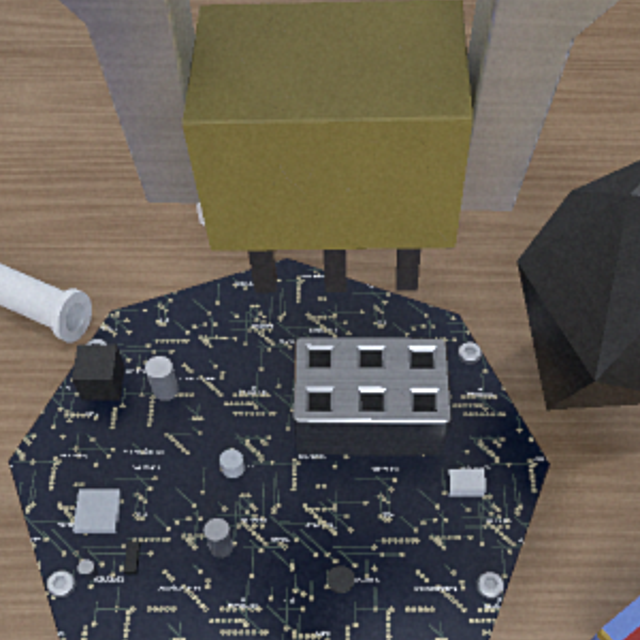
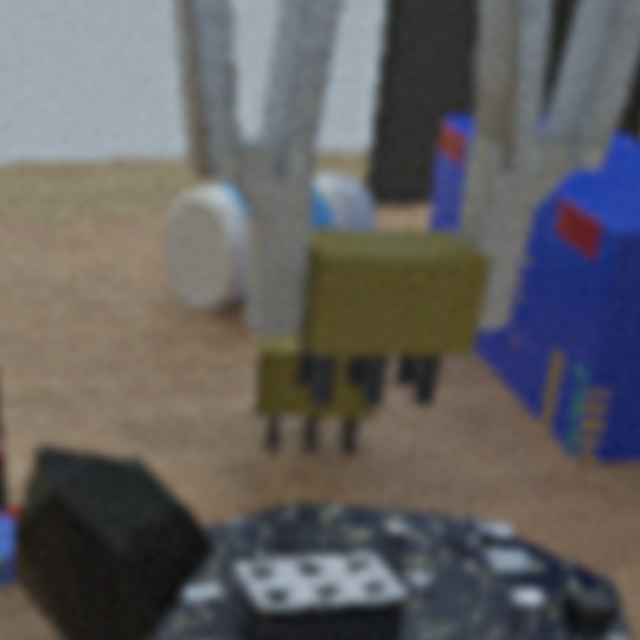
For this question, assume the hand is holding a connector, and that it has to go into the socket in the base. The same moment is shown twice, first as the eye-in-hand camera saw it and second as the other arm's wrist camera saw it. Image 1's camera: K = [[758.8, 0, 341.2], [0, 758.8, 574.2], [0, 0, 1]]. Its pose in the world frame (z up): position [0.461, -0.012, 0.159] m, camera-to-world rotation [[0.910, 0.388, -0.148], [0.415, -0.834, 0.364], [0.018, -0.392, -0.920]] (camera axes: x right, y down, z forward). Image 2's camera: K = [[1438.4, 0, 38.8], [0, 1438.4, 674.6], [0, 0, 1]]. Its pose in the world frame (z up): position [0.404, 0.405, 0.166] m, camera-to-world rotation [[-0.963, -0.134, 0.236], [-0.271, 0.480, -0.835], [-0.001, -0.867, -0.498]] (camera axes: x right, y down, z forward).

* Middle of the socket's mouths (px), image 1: x=372, y=377
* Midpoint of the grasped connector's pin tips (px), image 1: x=336, y=258
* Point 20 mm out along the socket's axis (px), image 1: x=377, y=316
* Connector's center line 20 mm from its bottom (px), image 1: x=332, y=152
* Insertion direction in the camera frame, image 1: [-0.02, 0.39, 0.92]
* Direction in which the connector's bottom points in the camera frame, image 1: [0.03, 0.41, 0.91]
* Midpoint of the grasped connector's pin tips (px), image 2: x=363, y=393
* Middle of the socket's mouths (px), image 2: x=319, y=579
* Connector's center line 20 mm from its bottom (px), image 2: x=377, y=306
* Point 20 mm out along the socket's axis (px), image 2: x=327, y=501
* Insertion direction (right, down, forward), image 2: [0.00, 0.87, 0.50]
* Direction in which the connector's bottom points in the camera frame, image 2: [-0.05, 0.86, 0.51]
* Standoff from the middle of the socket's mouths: 43 mm
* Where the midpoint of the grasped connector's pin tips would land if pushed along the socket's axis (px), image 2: x=343, y=563
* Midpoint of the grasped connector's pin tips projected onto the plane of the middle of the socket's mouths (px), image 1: x=334, y=404
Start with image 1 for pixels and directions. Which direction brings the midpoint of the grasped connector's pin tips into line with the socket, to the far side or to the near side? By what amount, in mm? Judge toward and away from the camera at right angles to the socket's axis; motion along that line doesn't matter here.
8 mm to the far side
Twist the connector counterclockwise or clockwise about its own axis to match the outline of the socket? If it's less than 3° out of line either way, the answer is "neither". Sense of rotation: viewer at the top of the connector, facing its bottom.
neither
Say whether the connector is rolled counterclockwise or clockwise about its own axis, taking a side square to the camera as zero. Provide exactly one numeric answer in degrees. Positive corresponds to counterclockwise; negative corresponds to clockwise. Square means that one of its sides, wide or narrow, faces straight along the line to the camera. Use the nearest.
-2.6
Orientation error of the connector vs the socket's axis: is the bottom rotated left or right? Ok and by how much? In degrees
2.6° right
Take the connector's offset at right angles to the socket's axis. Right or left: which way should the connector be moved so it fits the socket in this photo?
right
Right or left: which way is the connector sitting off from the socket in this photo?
left
